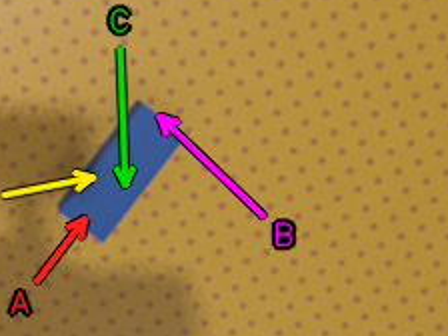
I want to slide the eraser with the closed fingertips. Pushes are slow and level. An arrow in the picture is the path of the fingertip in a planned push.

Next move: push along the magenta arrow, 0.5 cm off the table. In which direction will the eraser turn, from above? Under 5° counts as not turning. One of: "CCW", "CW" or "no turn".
CCW
